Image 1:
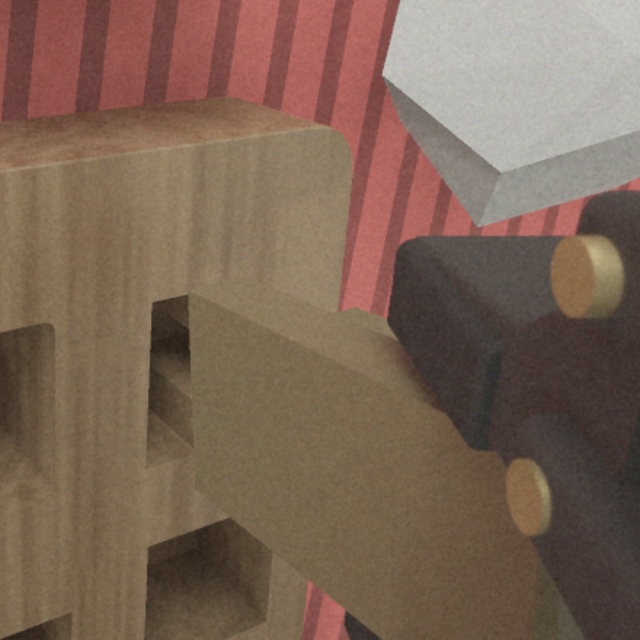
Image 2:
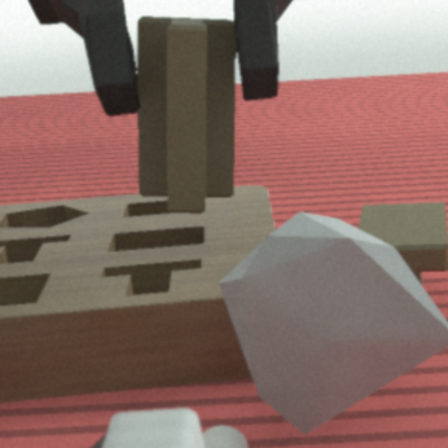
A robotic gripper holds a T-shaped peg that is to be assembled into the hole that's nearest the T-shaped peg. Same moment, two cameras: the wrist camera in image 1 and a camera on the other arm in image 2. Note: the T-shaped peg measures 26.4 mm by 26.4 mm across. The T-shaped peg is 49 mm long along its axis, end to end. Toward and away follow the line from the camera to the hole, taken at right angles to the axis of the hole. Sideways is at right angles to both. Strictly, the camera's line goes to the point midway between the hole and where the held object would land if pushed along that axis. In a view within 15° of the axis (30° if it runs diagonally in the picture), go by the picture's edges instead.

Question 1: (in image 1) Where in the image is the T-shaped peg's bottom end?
[271, 362]

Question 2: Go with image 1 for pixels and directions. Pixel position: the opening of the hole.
[225, 367]

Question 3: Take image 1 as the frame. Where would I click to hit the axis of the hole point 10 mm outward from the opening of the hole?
[267, 398]

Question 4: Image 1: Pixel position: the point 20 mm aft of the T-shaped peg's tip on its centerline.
[388, 424]

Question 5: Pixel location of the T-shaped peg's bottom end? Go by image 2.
[186, 202]

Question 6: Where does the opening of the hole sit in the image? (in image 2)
[150, 277]

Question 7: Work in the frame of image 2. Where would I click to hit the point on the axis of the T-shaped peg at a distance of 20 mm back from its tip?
[186, 130]

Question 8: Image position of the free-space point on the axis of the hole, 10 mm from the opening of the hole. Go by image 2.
[145, 243]

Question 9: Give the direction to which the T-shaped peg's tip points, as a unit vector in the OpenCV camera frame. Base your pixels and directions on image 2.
[-0.05, 0.95, 0.31]

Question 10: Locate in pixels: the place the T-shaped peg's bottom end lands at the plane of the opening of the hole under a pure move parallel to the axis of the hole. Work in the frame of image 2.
[193, 266]

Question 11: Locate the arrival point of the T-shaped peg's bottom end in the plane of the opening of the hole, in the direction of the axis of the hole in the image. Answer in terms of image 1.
[190, 307]

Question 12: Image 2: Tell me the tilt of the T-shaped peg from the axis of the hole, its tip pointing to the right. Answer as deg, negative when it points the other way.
-6

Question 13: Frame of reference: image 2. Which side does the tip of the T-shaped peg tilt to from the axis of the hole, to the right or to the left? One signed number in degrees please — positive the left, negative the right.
6

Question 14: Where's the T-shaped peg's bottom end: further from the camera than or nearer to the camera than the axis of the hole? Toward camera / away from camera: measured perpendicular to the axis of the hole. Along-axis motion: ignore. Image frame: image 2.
further

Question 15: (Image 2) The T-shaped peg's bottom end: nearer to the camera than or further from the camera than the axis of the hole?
further

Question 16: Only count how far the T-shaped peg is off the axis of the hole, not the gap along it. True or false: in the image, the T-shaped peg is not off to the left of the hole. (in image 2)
True

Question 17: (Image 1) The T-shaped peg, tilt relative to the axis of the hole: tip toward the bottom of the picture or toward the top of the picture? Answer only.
down

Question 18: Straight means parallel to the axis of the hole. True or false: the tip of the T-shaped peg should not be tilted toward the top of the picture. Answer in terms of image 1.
False

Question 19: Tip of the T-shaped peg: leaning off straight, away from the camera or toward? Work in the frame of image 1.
Away

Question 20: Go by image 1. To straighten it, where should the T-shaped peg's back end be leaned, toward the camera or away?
It should be leaned away from the camera.
